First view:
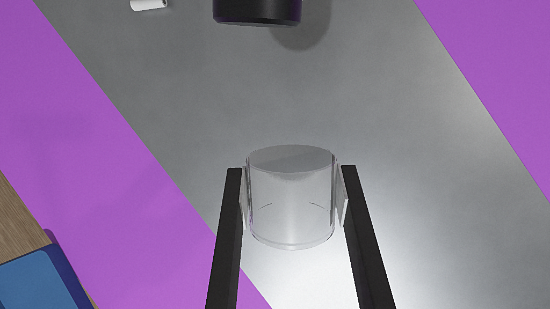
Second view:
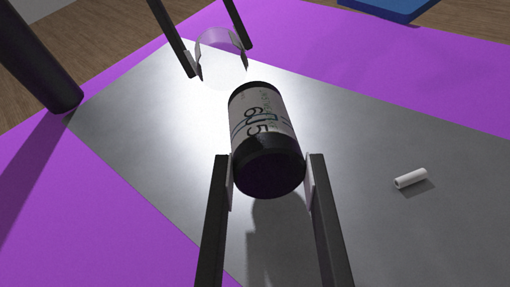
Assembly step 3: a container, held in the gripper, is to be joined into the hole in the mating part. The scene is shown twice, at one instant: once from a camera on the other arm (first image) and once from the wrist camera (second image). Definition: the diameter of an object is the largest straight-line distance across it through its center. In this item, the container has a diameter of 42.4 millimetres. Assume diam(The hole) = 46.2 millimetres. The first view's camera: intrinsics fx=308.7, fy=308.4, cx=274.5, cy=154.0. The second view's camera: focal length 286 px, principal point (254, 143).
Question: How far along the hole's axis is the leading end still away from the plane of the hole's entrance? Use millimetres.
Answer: 66 mm

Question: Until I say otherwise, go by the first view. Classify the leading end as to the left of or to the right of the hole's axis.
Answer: left

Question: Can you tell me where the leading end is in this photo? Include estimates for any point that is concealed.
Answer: (257, 25)

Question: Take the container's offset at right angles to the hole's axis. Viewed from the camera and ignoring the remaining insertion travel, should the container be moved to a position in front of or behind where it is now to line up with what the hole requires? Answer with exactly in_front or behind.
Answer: in_front

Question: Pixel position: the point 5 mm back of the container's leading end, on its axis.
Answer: (257, 13)

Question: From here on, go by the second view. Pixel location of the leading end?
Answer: (254, 104)

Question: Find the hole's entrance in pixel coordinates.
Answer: (223, 68)

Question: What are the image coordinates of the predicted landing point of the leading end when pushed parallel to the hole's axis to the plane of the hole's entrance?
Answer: (240, 65)

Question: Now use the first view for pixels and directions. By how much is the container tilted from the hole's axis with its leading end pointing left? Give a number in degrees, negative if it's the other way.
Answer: 5

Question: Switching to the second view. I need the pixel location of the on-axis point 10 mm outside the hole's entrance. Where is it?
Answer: (224, 73)

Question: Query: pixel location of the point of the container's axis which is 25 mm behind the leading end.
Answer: (259, 123)

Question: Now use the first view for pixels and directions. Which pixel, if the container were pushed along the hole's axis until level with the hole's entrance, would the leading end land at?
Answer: (263, 154)

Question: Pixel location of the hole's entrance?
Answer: (290, 156)

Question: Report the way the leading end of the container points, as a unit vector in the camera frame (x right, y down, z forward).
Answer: [-0.05, 0.94, 0.34]
